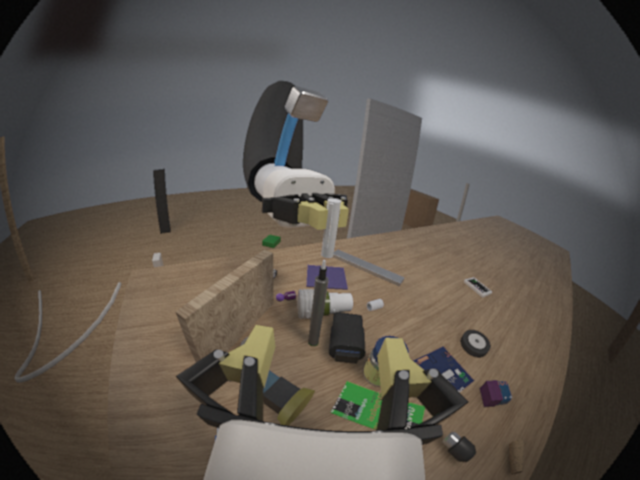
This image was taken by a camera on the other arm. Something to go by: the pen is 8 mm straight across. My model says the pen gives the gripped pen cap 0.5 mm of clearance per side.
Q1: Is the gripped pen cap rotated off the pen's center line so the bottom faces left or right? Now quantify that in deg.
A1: 0 degrees

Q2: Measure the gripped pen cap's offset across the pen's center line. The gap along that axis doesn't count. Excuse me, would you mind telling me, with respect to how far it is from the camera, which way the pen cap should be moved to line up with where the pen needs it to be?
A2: Nearer the camera
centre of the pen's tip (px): (324, 260)
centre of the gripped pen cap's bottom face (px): (327, 255)
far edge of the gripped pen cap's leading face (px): (327, 252)
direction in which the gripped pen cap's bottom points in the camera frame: [-0.11, 0.90, 0.42]
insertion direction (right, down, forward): [-0.10, 0.90, 0.42]
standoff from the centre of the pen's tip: 3 mm
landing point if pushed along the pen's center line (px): (326, 258)
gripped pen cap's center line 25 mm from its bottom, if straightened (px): (330, 231)
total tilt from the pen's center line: 0 degrees
